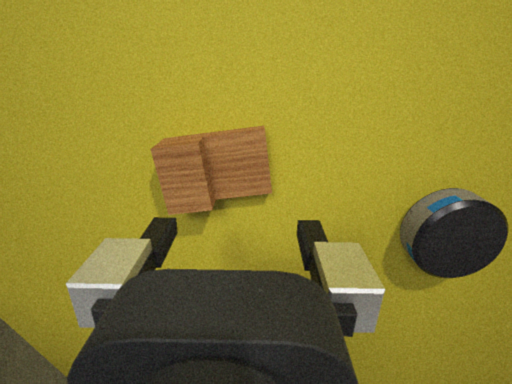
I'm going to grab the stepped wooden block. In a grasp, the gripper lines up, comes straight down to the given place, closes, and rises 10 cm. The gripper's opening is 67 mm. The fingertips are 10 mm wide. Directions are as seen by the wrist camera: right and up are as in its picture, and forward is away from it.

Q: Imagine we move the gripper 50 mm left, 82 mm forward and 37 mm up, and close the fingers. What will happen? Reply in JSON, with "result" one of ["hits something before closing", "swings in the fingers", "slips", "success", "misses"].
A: {"result": "success"}
